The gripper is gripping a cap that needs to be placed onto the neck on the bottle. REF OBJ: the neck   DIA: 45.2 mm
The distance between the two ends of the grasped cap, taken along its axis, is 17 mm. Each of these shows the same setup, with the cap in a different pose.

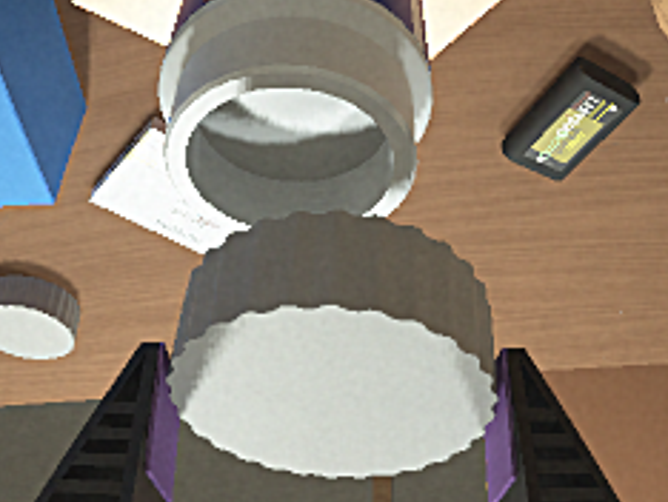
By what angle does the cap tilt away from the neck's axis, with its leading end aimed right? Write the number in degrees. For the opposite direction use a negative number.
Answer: +2
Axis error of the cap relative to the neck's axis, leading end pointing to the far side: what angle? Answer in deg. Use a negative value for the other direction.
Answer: +4

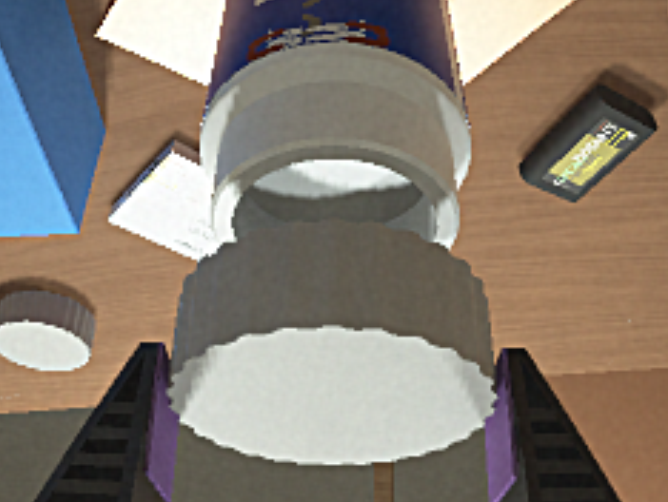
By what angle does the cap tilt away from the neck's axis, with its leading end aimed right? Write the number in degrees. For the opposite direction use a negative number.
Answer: 0
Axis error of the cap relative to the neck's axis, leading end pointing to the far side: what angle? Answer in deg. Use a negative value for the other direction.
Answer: 0

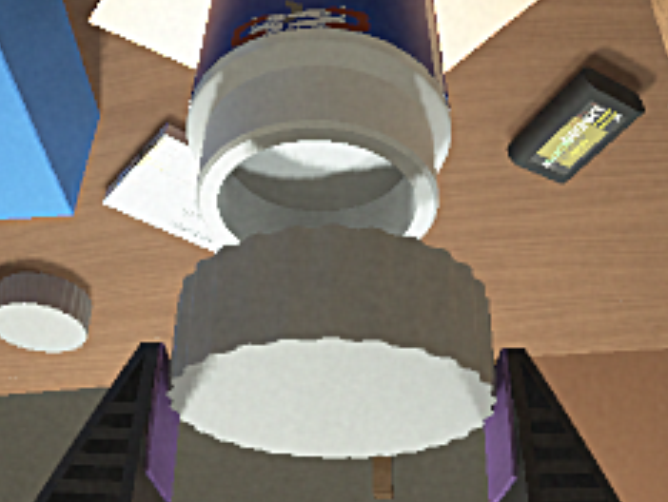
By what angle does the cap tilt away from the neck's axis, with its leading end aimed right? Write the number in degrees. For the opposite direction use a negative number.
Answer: 0
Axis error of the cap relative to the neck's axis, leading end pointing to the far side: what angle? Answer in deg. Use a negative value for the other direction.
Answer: -2

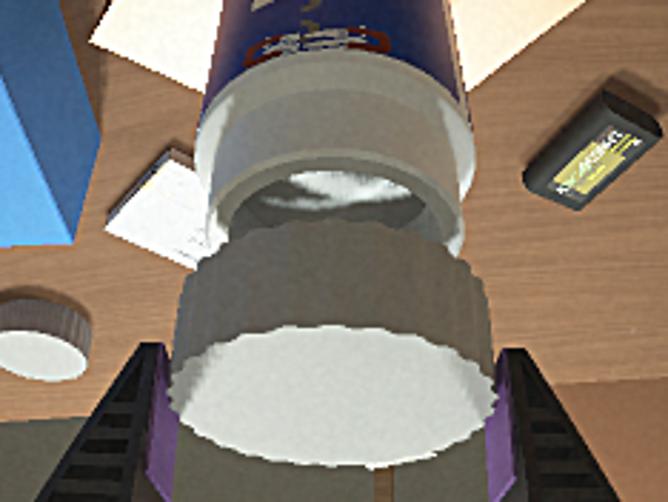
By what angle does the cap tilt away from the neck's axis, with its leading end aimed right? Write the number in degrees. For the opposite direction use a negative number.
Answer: 0
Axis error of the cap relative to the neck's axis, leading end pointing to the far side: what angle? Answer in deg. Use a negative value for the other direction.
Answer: 0

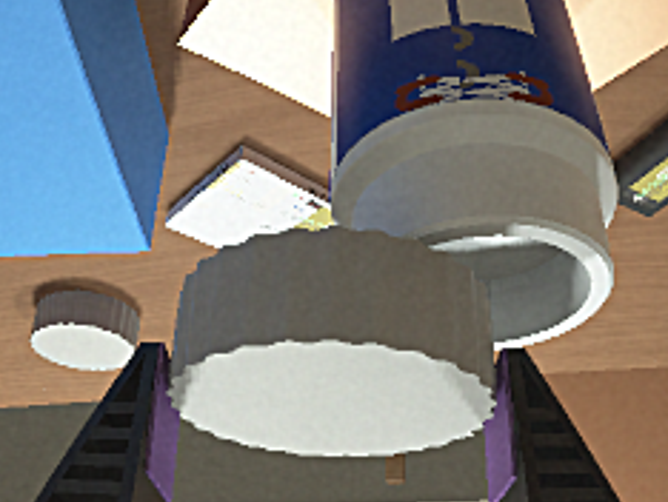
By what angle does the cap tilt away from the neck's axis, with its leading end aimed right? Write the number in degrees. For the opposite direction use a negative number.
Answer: +1
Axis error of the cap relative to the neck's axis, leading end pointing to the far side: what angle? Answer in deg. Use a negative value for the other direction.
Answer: -1

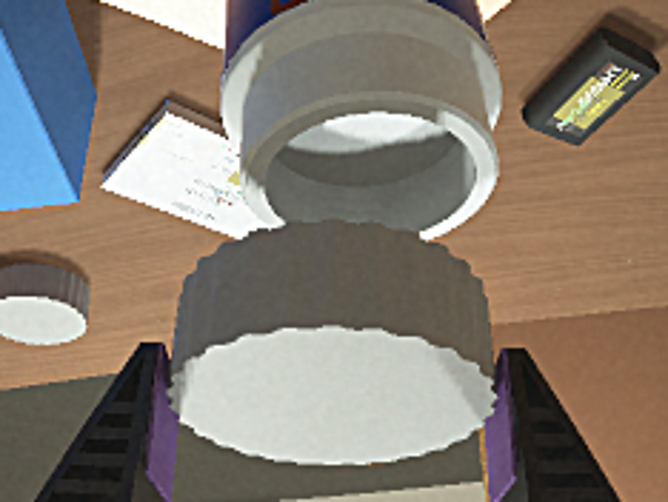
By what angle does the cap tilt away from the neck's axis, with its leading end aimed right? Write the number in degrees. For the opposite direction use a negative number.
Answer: +3
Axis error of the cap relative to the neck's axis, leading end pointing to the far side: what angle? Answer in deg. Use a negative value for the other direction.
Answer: +4

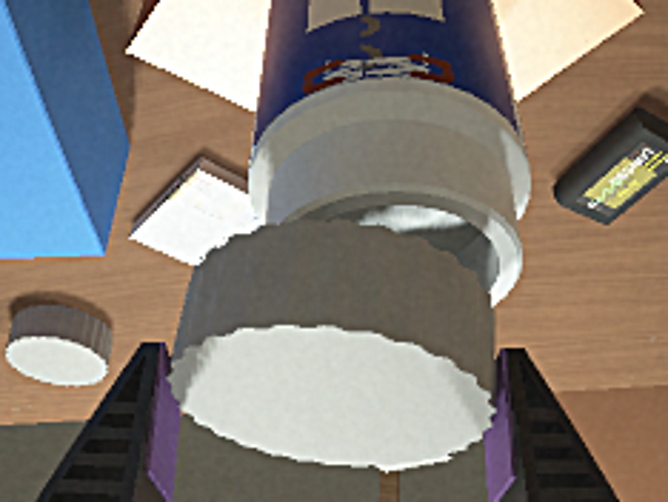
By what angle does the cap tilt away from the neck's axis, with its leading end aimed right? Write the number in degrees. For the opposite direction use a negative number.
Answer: +5

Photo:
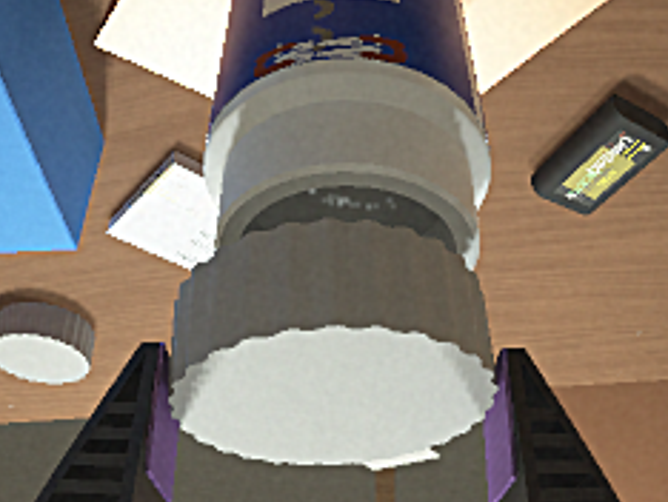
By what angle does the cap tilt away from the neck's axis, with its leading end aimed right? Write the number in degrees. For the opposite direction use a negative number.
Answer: -3
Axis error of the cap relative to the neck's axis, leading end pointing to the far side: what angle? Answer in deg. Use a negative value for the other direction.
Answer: 0
